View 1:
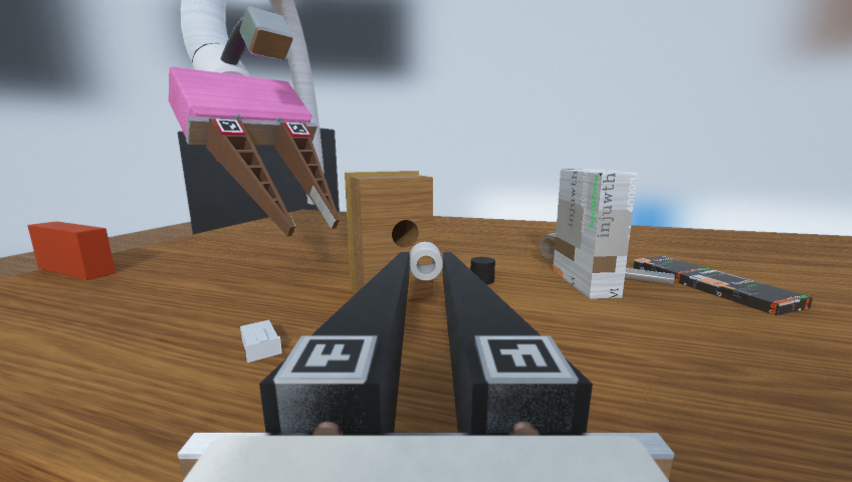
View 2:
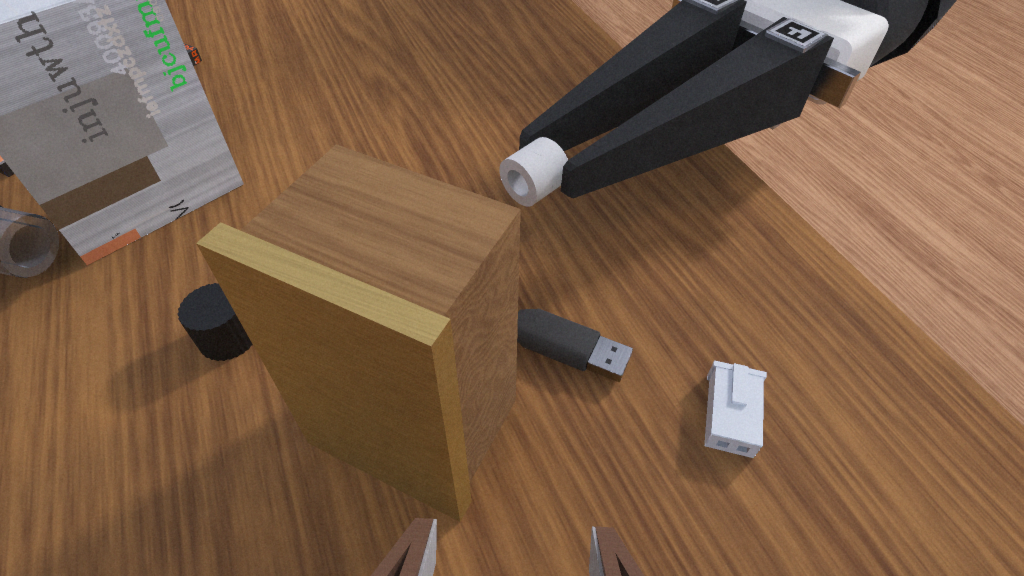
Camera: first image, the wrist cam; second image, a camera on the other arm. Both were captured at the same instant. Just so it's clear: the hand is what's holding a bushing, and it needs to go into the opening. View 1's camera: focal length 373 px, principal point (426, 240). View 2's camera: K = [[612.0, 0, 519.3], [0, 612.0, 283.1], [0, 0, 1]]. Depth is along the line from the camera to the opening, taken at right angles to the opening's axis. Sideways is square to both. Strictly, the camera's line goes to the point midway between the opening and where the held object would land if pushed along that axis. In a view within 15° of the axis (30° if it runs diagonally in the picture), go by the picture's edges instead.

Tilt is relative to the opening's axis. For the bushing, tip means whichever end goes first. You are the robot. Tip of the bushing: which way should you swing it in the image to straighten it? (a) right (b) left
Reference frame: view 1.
b
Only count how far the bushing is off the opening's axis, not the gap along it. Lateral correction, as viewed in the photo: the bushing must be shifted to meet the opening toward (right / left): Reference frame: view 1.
Right
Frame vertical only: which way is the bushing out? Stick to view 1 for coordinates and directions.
Toward the bottom
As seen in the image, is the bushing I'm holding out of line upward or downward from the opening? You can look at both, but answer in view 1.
downward
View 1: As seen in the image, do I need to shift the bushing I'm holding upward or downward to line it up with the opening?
upward
